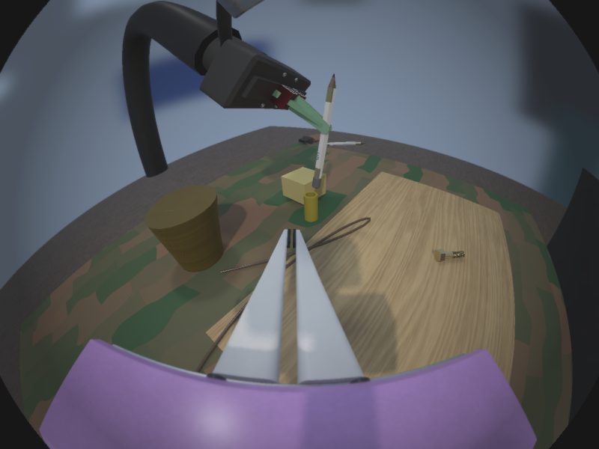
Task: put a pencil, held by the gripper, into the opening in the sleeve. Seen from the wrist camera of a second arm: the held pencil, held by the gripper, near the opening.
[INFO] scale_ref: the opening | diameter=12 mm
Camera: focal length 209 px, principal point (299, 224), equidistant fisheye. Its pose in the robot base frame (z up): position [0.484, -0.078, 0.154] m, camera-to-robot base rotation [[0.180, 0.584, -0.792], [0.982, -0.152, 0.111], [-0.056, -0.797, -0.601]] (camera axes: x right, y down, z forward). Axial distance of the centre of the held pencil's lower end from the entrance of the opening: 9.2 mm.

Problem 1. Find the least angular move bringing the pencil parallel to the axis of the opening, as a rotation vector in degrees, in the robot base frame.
[10, 0, 0]
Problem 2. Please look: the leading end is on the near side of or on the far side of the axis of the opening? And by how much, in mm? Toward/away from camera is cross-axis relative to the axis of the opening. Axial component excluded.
Can't tell exactly from this view: somewhere between 0.0 mm and 10.0 mm to the far side. A closer look or another angle would help.
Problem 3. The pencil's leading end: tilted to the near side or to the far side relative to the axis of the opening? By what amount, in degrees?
2° to the near side
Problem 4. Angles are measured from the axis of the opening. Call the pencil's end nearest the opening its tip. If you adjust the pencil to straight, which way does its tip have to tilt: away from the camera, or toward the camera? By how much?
Away from the camera, 2 degrees
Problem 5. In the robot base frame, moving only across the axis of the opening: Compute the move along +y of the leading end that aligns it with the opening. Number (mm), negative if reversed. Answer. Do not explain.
-6.5
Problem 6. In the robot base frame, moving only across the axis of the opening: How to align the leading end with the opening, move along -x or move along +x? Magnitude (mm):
Can't tell exactly from this view: probably between 5.0 mm -x and 5.0 mm +x. A closer look or another angle would help.
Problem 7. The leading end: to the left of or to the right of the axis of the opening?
right
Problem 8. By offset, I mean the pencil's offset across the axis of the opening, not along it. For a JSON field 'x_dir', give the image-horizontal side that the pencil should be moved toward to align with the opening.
left
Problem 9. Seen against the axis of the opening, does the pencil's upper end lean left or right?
right
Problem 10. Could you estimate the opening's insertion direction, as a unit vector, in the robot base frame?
[0.00, 0.00, -1.00]
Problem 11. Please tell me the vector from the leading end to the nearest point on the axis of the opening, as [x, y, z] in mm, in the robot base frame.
[-0.1, -6.5, 0.0]
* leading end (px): (315, 187)
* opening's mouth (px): (310, 194)
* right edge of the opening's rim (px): (315, 194)
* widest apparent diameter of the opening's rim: 10 px
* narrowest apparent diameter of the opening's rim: 5 px
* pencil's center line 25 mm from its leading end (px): (319, 167)
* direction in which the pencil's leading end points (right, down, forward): [-0.12, 0.81, 0.57]
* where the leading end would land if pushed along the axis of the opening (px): (315, 193)
